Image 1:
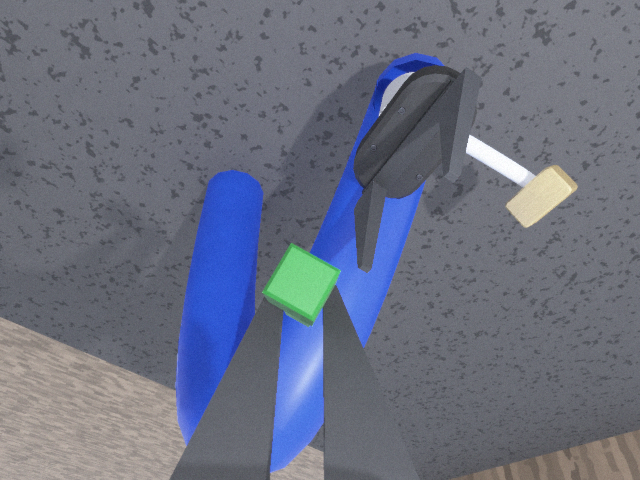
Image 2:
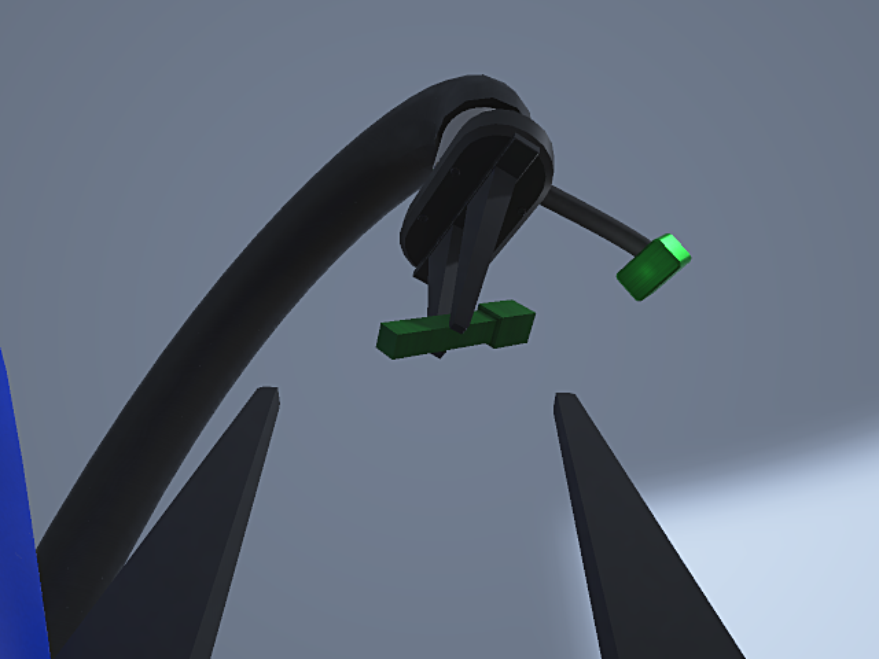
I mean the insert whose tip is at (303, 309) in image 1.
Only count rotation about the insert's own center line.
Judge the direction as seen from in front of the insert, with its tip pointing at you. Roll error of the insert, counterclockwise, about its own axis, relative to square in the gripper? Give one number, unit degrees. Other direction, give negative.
28
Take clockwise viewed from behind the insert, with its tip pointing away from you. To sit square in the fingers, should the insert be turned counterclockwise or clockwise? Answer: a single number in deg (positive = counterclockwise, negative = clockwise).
28
